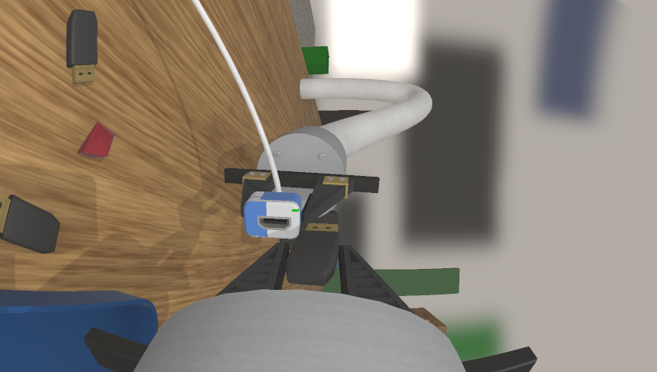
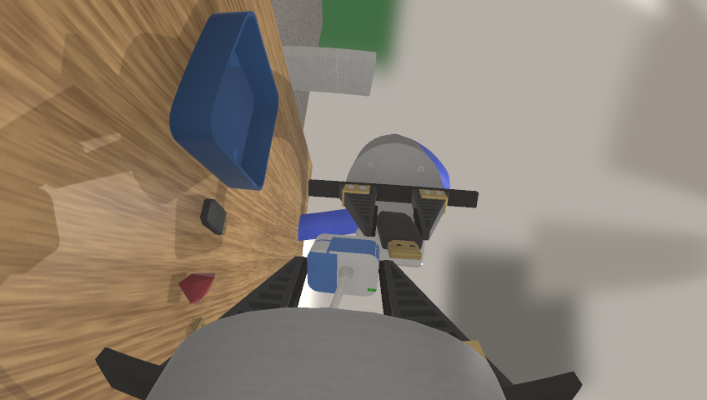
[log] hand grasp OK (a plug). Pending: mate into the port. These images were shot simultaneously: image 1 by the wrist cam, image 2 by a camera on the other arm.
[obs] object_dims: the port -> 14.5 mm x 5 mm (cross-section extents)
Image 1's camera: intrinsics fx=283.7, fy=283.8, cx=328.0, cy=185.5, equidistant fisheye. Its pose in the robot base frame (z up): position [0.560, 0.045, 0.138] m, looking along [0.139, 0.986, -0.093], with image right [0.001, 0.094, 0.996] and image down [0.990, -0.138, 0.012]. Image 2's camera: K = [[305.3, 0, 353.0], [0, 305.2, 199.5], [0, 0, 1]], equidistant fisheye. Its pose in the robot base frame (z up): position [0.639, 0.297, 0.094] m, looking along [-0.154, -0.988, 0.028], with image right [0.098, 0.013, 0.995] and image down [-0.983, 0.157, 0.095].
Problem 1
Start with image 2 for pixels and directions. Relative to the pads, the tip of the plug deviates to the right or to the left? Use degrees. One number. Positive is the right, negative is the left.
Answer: 9
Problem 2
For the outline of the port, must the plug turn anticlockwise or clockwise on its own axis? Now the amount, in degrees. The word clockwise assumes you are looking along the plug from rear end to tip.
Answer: clockwise, 5 degrees
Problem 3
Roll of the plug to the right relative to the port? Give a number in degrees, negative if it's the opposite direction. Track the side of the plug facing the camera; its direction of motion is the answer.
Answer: 5
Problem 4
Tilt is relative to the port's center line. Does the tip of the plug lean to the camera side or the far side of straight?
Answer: It leans to the far side, by 5°.
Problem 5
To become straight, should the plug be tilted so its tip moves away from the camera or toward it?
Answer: It should be tilted so its tip moves toward the camera.
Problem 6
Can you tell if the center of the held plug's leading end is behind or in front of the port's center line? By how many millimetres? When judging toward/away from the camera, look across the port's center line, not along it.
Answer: behind, 0.1 mm
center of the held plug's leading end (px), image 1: (323, 227)
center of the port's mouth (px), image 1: (274, 223)
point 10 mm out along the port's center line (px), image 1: (270, 232)
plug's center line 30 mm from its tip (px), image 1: (310, 265)
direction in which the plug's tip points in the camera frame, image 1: [0.15, -0.36, 0.92]
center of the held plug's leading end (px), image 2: (406, 255)
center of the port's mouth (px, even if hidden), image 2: (351, 253)
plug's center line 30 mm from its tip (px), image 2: (395, 223)
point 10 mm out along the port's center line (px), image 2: (353, 243)
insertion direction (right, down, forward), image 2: [-0.10, 0.30, -0.95]
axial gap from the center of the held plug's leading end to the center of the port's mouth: 1.3 mm
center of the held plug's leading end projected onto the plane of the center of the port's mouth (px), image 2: (406, 256)
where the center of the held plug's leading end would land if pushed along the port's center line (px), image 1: (323, 226)
